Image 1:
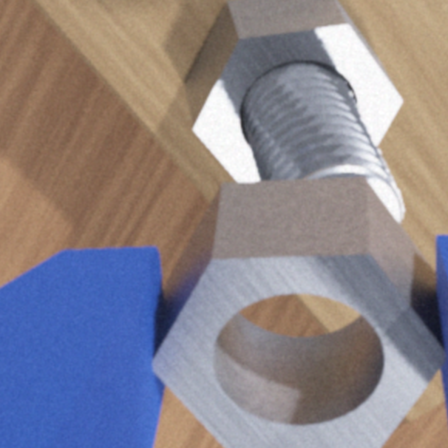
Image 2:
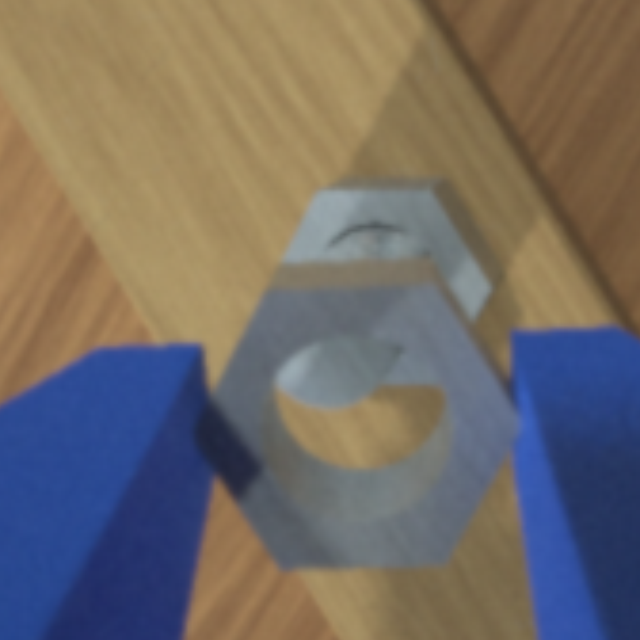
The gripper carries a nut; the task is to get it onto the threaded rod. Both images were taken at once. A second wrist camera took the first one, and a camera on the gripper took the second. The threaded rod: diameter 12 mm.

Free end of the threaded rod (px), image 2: [323, 342]
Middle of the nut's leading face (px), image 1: [300, 276]
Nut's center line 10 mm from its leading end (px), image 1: [298, 360]
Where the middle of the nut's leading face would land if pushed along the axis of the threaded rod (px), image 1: [283, 221]

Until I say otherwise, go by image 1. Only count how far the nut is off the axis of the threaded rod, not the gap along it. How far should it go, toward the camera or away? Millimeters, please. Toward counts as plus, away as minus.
-2.2 mm
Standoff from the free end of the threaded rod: 8.2 mm
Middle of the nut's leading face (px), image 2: [361, 386]

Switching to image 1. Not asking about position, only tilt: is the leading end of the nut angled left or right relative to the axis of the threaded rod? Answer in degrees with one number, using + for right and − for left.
11.0
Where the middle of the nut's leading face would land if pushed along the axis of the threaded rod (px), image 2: [384, 357]
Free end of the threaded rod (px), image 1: [340, 223]
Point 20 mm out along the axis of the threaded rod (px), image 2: [245, 419]
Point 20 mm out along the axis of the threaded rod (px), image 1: [397, 374]
